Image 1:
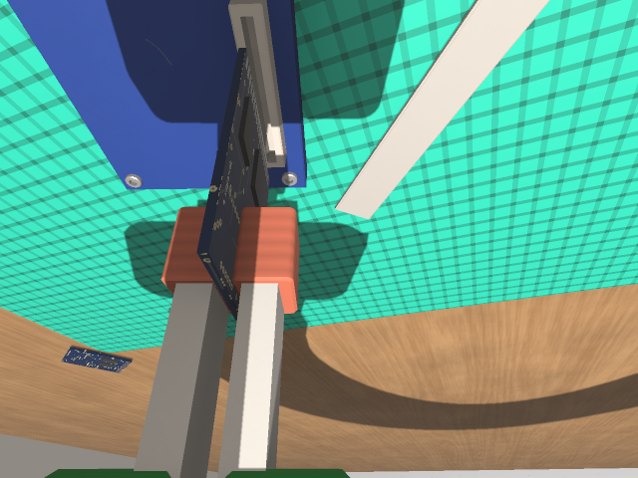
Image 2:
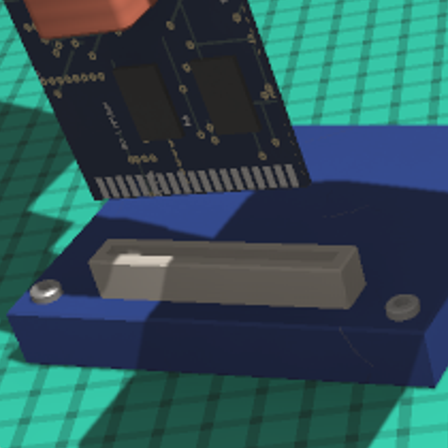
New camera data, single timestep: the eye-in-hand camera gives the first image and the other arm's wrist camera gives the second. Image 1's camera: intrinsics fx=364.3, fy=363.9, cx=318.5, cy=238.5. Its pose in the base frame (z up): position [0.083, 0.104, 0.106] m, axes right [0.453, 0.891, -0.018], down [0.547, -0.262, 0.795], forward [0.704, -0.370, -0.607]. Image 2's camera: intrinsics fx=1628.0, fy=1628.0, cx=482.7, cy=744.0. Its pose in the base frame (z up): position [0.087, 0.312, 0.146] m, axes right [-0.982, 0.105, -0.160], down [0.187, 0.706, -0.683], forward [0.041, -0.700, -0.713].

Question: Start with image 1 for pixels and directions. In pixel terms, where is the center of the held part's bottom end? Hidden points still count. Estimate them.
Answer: (257,126)
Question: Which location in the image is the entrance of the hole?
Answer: (261,102)
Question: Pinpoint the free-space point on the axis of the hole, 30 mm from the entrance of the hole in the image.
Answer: (246,179)
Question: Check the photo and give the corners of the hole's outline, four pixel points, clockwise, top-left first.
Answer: (240,16), (253,16), (276,162), (267,162)
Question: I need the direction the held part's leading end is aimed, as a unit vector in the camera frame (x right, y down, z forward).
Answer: [0.00, -0.85, 0.53]
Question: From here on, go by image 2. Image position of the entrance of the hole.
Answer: (219,253)
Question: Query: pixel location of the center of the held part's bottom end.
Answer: (199,192)
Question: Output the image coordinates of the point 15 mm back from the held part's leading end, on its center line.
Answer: (163,102)
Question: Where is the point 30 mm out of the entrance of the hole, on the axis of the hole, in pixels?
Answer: (164,74)
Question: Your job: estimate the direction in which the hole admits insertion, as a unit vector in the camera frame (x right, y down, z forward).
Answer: [0.16, 0.68, 0.71]
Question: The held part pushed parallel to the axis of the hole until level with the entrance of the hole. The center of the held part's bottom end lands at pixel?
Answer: (218,253)
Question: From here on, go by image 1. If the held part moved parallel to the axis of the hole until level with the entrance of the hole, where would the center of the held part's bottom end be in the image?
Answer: (262,102)
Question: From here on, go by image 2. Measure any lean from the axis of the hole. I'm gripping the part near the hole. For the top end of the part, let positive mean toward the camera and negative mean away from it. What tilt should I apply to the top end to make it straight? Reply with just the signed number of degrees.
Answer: 2.3
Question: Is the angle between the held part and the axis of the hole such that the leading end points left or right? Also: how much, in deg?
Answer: 4.9° right
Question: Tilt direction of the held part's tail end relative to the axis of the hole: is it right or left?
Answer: left
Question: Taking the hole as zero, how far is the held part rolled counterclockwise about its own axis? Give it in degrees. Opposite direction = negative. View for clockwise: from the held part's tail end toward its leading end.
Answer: -2.0
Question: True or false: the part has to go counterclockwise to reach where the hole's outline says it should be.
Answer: True.
